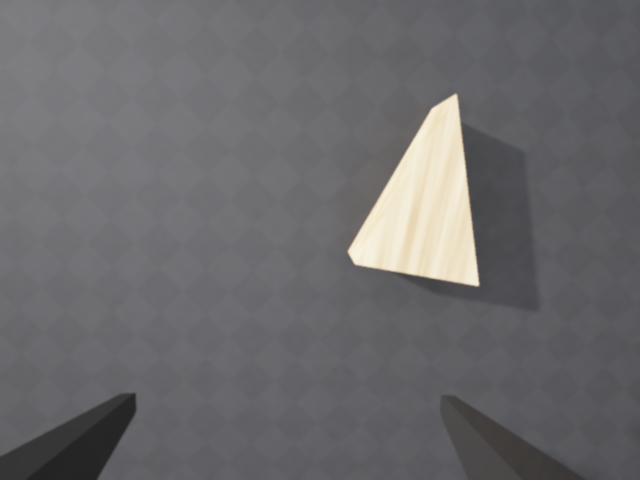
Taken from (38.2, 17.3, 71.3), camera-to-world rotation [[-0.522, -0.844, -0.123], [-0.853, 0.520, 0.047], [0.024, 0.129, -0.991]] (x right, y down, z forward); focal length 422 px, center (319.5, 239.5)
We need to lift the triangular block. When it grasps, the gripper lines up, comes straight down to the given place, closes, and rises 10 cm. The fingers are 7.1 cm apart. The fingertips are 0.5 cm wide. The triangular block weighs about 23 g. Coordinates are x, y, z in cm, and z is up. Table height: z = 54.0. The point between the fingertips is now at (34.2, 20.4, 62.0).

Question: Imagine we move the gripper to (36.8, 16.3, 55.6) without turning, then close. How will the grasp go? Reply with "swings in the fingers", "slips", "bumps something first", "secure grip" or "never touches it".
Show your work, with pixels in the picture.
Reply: Open fingertips: (256, 203) and (447, 206)
Their height above the table: 1.6 cm
Way in: a finger hits the triangular block at (463, 201).
Answer: bumps something first

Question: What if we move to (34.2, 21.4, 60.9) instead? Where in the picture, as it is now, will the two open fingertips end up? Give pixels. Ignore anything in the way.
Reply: (118, 401) and (391, 402)

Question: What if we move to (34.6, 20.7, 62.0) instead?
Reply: (113, 395) and (419, 397)
